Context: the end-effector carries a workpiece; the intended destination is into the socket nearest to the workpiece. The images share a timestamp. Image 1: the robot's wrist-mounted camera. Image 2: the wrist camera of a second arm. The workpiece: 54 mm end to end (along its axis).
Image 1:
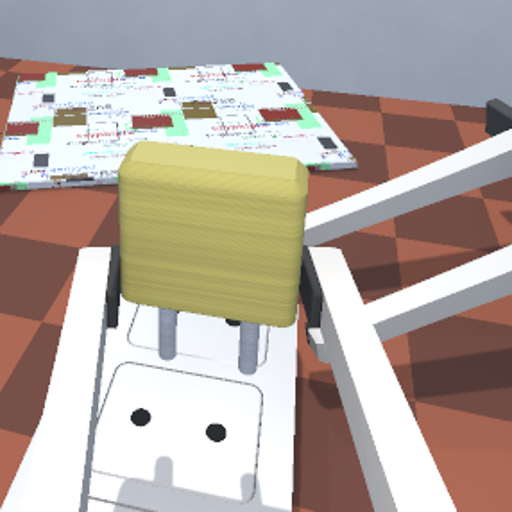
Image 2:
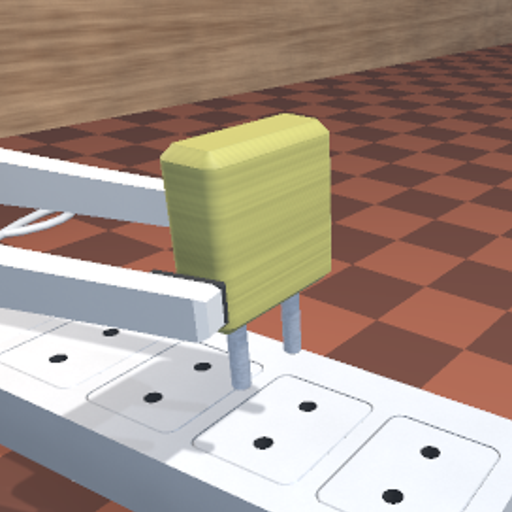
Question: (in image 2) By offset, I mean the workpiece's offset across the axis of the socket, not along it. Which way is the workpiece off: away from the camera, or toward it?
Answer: toward

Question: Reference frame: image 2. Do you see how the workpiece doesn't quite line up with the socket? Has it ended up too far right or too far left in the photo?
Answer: It's ended up too far left.

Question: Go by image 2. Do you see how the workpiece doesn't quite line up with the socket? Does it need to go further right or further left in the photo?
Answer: It needs to go further right.

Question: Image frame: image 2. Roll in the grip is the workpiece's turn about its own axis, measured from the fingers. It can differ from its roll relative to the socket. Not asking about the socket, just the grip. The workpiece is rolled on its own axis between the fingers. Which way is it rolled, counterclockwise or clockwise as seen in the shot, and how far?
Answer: Clockwise, 12°

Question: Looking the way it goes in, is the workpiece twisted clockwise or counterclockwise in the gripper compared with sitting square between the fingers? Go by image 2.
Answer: It's twisted clockwise in the gripper.
